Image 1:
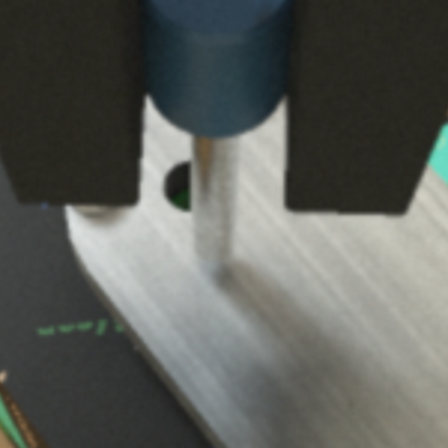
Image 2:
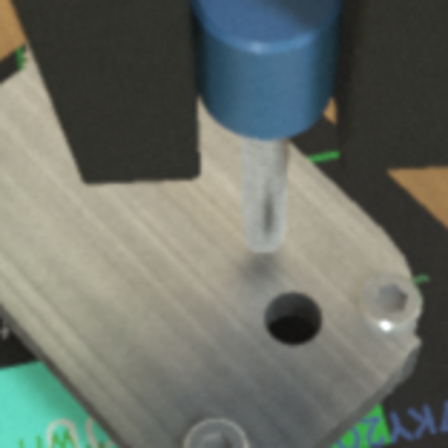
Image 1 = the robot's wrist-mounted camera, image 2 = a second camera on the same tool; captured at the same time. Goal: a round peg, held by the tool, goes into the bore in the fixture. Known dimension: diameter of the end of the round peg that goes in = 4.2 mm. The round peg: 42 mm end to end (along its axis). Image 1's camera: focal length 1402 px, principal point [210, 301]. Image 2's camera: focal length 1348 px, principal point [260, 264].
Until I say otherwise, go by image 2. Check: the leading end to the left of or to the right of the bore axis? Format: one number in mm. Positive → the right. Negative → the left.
-3.4

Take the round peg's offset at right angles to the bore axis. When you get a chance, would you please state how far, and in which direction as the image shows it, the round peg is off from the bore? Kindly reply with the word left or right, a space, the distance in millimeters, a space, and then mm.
left 3.4 mm

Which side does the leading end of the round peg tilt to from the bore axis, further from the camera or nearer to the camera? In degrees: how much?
further, 3°

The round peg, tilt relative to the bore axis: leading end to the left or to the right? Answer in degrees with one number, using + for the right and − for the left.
+1

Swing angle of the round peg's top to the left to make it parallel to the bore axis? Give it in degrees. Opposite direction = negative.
-1

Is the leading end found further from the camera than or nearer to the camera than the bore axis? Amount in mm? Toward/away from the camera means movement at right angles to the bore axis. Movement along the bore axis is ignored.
further, 7.3 mm
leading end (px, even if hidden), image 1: [214, 244]
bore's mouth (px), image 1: [191, 186]
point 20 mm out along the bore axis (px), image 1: [185, 83]
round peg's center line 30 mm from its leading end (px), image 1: [216, 69]
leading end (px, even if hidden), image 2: [263, 235]
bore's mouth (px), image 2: [293, 318]
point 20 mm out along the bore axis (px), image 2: [302, 222]
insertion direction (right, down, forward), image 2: [-0.02, 0.45, 0.90]
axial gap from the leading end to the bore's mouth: 3.1 mm
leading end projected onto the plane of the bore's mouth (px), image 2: [263, 250]
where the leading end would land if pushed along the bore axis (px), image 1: [214, 257]
